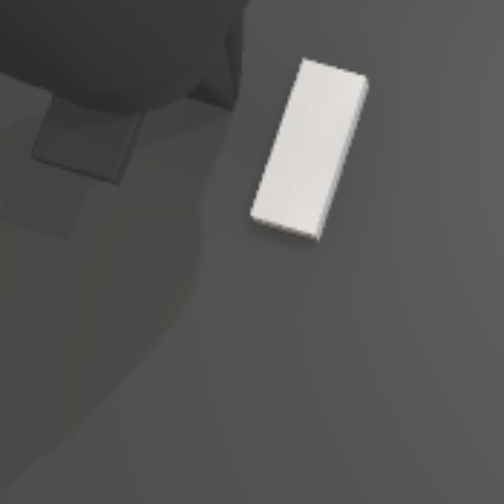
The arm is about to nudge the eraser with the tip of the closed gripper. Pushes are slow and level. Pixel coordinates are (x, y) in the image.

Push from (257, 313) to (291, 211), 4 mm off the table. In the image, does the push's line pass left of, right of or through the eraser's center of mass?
Through it

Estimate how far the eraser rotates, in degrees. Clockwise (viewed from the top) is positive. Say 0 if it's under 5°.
0
